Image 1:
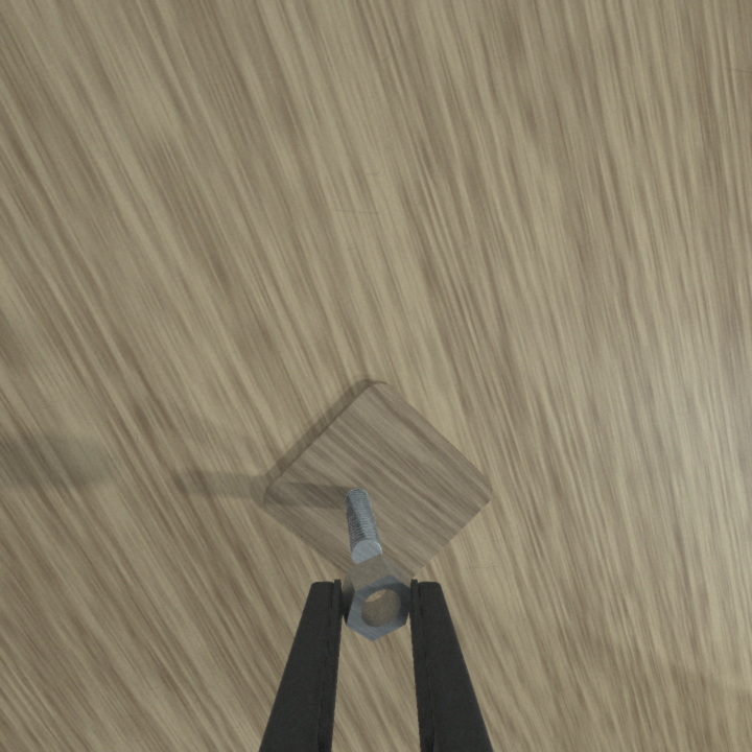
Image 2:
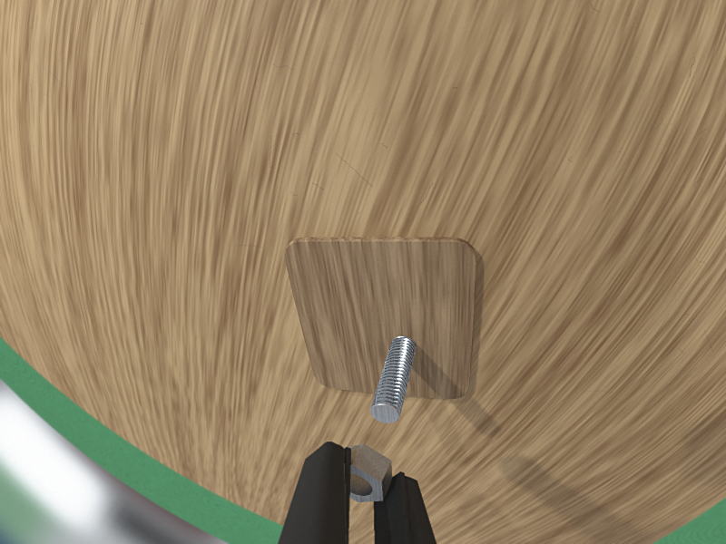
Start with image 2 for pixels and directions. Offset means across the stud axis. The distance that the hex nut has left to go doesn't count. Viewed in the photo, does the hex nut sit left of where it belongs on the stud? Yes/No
Yes
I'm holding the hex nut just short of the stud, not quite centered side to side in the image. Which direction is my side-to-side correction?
Rightward.
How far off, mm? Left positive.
1.1 mm
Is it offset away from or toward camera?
Away
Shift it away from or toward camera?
Toward
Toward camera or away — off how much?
3.4 mm away from the camera.
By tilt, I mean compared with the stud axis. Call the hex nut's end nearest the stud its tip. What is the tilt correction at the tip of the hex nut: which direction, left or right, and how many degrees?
Left, 8.2°
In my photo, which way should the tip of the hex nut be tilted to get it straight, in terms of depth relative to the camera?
Toward the camera
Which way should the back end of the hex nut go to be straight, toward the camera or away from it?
Away from the camera, by 5.2°.
